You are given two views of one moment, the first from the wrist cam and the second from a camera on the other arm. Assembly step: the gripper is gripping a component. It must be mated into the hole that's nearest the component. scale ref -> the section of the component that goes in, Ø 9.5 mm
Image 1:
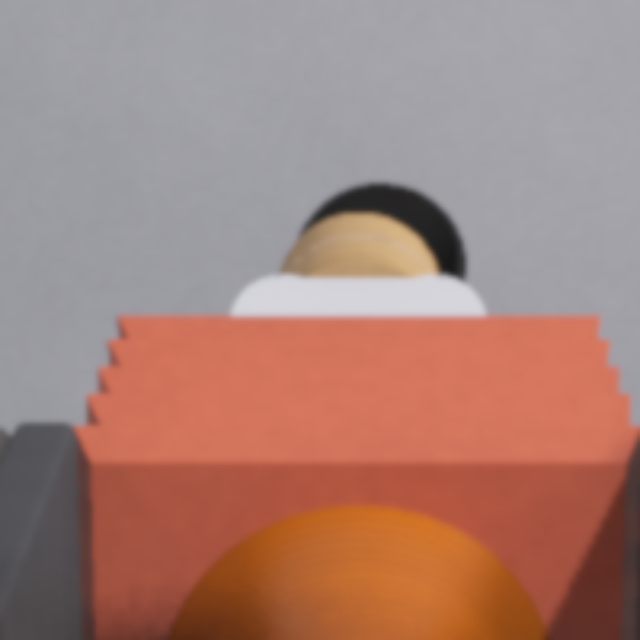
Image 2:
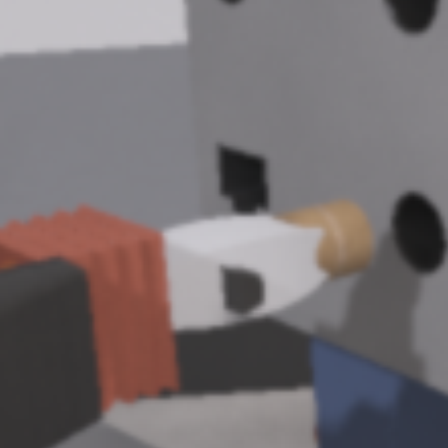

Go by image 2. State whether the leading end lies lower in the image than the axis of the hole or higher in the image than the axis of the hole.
Higher

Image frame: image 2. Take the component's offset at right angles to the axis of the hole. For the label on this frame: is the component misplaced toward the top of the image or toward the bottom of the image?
Top

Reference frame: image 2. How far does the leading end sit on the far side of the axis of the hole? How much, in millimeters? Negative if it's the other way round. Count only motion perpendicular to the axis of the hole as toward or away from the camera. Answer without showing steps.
0.9

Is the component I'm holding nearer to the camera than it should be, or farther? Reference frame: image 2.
It's farther than it should be.

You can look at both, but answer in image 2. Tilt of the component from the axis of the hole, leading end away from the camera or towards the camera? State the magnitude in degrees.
0.7° towards

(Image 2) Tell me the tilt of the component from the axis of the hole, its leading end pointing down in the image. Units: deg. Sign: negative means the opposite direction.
0.8
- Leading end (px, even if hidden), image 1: x=358, y=290
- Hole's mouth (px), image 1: x=379, y=267
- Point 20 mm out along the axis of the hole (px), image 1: x=389, y=379
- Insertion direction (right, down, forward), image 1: [-0.02, -0.19, 0.98]
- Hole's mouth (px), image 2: x=418, y=233
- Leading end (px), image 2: x=351, y=235
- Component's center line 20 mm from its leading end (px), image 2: x=218, y=270
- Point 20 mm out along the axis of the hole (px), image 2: x=294, y=269
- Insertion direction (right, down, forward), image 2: [0.80, -0.21, 0.57]
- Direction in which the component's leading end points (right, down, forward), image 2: [0.81, -0.20, 0.55]
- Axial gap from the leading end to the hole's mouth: 9.7 mm
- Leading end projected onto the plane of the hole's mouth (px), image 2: x=410, y=219
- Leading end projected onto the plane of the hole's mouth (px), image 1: x=355, y=242
